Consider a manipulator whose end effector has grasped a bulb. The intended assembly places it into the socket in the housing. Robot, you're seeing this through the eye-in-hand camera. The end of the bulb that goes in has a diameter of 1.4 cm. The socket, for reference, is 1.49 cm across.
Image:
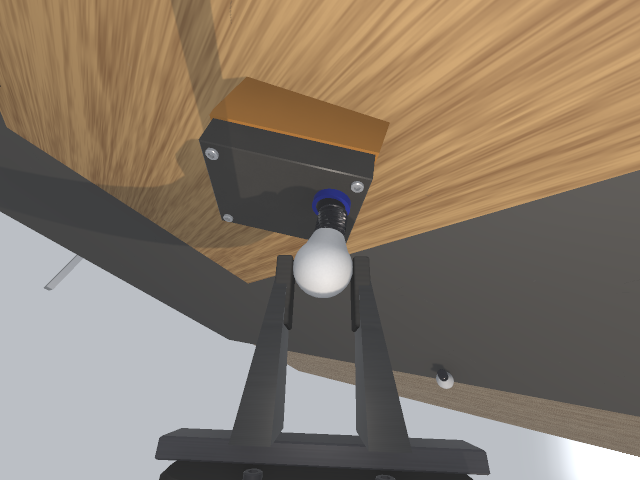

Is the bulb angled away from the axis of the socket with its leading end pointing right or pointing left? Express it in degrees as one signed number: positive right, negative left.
0

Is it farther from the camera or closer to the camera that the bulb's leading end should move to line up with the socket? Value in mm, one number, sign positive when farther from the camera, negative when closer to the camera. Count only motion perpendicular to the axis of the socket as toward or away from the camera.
4.4

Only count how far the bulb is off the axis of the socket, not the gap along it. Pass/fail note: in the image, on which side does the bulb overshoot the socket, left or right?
Right

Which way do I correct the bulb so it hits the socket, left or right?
left

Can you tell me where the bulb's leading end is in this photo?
[333, 213]

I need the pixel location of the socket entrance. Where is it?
[330, 208]

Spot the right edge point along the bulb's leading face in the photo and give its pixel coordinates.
[347, 216]

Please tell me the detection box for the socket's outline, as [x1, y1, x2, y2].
[316, 198, 345, 218]

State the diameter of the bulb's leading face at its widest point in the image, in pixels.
29 px

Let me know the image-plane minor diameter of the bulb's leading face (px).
18 px

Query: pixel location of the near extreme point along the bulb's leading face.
[335, 203]

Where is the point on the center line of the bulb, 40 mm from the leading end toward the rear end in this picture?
[318, 291]

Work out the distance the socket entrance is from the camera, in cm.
13.6 cm

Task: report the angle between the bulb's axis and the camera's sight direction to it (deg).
50°

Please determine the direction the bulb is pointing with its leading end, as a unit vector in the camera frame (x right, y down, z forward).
[0.19, -0.83, 0.53]

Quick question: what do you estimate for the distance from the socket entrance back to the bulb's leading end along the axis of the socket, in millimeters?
6.3 mm

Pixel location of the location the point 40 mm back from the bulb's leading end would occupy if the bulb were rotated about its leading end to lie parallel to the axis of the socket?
[318, 291]

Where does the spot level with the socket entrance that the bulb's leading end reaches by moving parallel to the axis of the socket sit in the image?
[335, 203]
